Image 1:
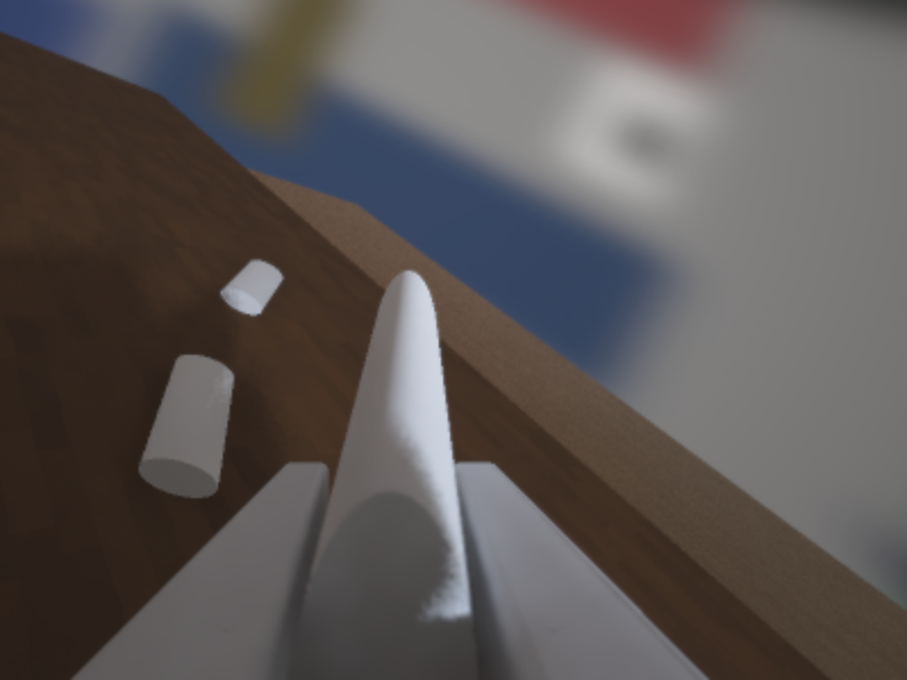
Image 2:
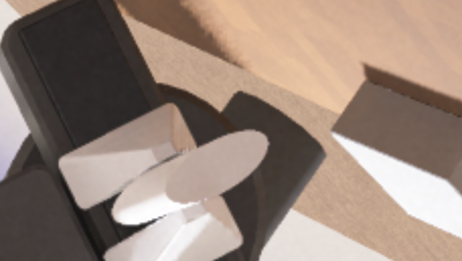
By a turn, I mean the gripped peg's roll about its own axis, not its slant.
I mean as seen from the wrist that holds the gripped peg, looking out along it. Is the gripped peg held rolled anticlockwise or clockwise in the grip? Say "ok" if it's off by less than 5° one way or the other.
ok
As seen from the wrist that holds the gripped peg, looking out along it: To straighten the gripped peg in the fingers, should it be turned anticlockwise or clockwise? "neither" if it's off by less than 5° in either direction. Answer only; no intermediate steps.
neither
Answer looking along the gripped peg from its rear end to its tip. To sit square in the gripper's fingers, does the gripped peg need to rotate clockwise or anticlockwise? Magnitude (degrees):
Anticlockwise, 3°
